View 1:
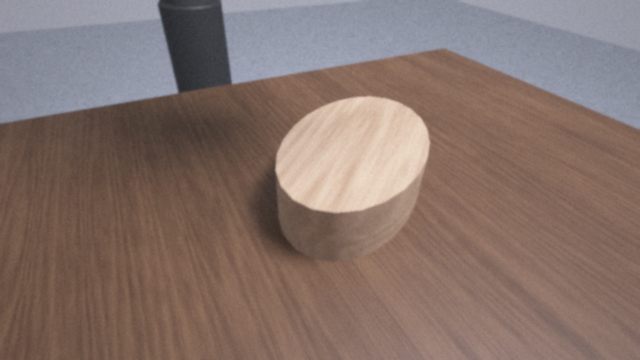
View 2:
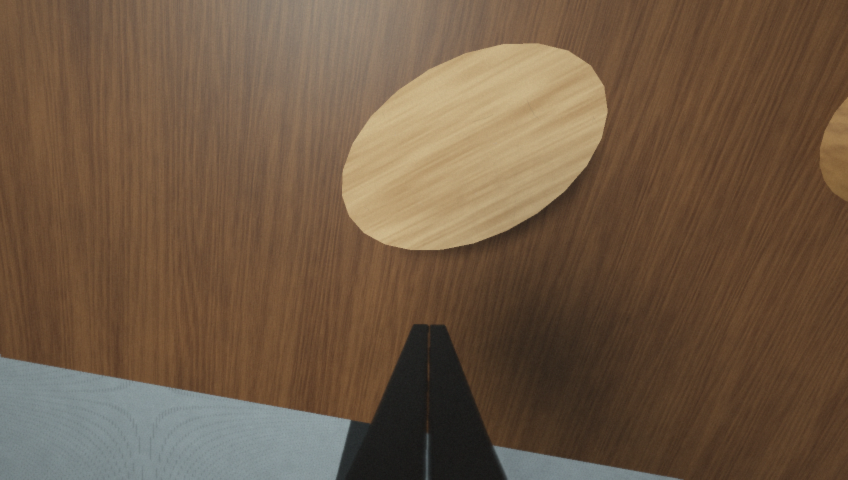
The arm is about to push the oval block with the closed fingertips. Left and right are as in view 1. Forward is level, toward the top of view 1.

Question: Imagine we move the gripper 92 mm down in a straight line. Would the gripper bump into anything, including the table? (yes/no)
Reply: yes
